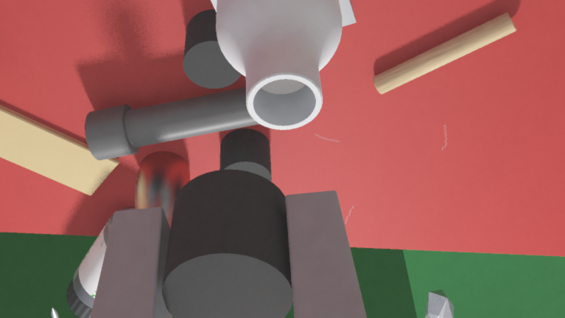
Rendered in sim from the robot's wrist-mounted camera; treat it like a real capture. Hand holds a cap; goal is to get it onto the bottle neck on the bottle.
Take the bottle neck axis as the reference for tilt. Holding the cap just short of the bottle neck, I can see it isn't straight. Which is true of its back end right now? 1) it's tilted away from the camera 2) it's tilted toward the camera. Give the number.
2

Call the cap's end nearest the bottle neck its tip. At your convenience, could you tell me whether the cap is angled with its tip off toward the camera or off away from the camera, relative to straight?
Away

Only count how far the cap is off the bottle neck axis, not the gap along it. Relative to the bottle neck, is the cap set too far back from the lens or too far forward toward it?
Too far forward toward the lens, 9.1 mm.

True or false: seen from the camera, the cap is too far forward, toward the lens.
True

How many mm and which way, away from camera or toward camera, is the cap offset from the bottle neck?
9.1 mm toward the camera.

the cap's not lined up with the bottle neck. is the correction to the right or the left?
to the right

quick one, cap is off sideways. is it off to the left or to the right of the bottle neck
to the left

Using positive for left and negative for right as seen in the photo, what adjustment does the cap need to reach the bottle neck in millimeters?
-12.8 mm
